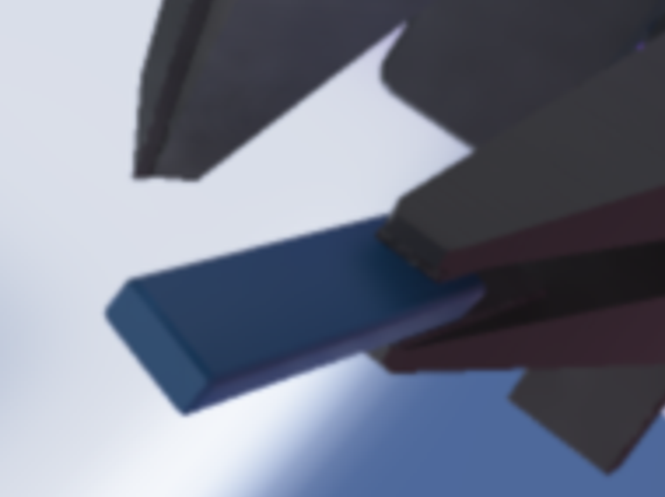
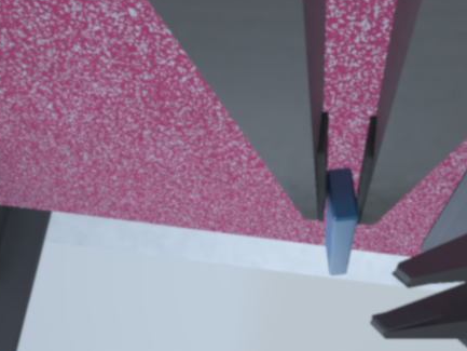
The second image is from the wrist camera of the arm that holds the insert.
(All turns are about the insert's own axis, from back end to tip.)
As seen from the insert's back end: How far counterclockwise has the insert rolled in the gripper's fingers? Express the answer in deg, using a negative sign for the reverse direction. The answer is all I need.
+12
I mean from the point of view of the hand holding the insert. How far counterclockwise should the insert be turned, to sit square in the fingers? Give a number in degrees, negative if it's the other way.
-12
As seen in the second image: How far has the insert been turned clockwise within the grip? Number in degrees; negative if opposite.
-12
